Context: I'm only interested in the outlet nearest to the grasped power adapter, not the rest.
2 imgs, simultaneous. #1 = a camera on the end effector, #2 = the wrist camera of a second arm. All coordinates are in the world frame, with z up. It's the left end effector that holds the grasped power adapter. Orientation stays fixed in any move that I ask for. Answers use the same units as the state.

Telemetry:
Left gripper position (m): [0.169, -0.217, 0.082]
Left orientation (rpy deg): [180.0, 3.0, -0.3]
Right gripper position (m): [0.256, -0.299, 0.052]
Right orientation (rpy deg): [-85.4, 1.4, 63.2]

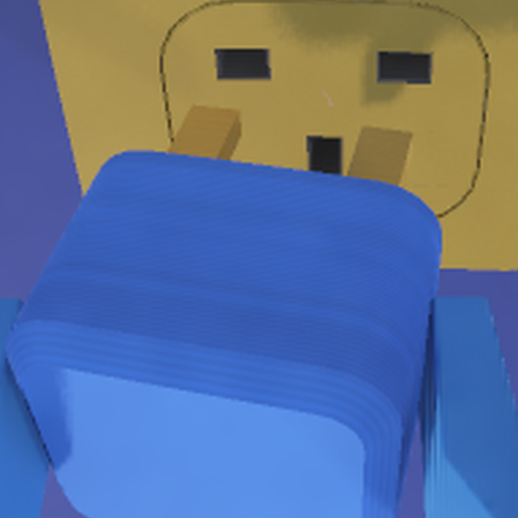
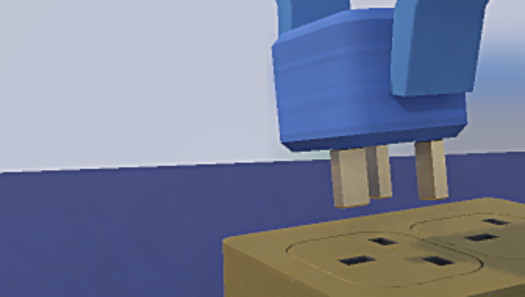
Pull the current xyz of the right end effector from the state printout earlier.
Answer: [0.256, -0.299, 0.052]
